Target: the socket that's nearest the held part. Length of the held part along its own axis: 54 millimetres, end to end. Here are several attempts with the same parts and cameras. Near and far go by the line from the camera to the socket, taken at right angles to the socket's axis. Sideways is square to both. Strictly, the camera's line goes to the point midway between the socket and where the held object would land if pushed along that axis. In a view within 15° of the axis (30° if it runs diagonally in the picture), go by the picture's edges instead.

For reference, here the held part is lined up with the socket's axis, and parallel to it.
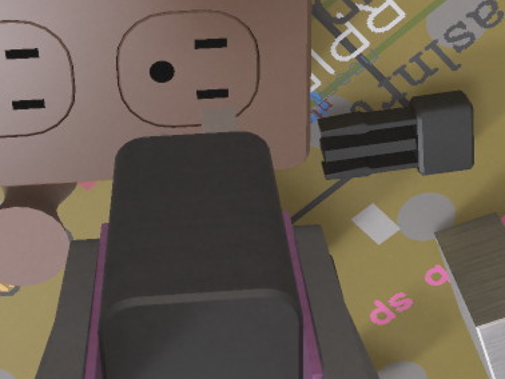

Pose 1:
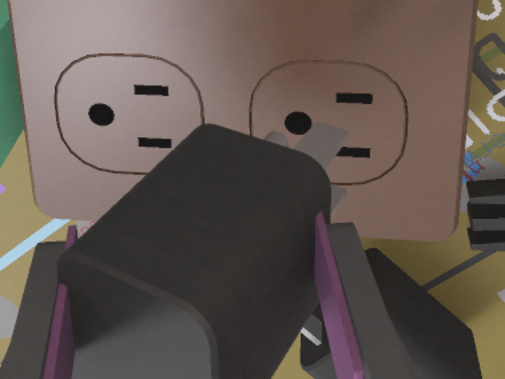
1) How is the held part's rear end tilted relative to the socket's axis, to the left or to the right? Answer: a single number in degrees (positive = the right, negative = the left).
-24
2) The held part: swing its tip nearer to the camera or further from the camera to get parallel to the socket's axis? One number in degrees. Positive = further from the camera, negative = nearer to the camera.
0
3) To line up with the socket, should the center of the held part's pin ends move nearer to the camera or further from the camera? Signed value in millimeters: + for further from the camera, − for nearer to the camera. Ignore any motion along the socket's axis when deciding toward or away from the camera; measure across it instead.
3.3
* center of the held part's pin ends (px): [307, 149]

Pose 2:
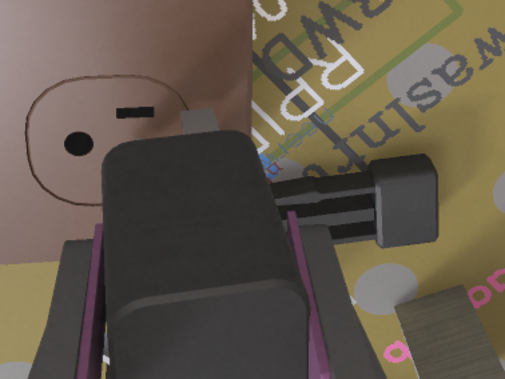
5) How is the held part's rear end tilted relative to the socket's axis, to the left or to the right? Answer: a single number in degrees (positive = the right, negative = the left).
5
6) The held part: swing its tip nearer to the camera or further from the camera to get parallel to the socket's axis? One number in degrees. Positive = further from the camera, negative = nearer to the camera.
-1
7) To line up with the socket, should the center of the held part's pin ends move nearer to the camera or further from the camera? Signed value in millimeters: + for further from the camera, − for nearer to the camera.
0.8
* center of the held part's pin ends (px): [171, 143]

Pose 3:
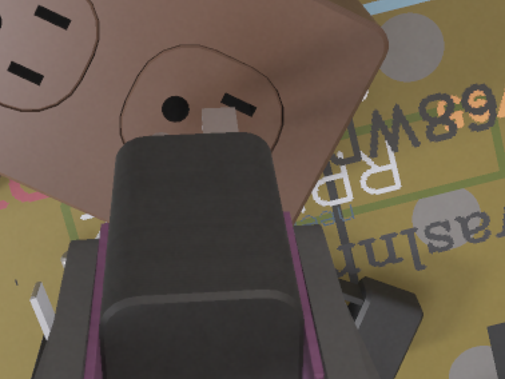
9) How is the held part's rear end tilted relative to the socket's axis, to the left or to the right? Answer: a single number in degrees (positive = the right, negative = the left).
2
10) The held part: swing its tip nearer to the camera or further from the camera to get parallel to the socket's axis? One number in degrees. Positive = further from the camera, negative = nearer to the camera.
11
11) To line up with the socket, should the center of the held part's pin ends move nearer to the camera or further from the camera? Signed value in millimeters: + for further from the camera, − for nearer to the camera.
-0.3
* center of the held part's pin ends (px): [191, 140]

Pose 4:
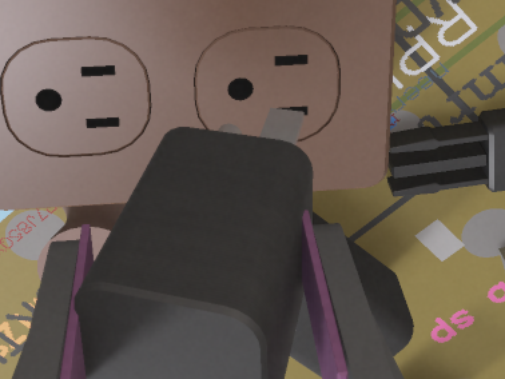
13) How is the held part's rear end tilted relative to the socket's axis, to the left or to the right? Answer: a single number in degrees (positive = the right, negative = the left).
-19
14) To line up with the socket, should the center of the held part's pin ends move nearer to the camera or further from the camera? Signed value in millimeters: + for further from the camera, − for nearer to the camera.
3.0
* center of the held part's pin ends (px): [261, 136]

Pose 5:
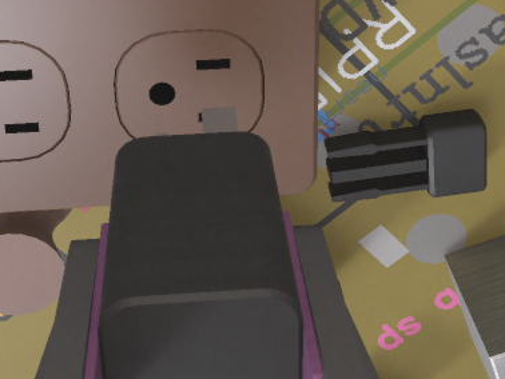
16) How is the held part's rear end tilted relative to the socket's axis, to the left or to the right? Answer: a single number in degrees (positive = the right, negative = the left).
0
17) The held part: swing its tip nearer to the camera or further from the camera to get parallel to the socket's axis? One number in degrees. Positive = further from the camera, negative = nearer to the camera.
0
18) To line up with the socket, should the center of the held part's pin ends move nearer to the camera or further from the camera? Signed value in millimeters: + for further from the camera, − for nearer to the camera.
0.0
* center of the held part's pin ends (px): [192, 140]

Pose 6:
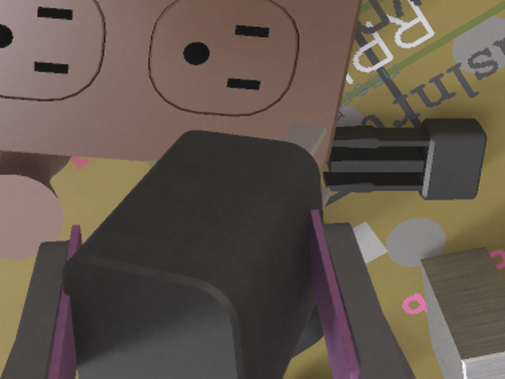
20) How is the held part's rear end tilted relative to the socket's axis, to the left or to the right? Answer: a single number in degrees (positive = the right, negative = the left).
-26
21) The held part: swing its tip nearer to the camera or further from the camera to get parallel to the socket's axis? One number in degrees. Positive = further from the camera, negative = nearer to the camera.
-8
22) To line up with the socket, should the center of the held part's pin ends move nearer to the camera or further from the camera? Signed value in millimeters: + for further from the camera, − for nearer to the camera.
-9.9
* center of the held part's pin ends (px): [286, 154]

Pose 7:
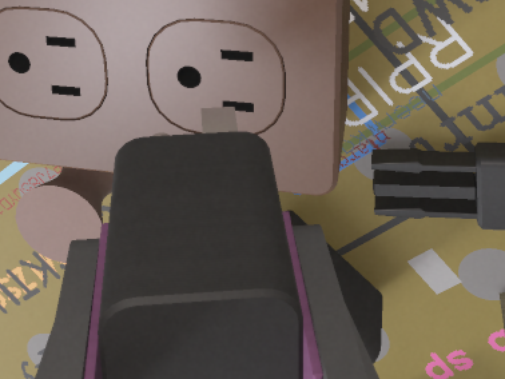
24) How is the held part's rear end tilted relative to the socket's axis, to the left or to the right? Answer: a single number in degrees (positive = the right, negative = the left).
15
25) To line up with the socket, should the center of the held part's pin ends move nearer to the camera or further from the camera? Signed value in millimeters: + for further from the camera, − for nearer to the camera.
2.2
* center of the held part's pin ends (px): [191, 139]
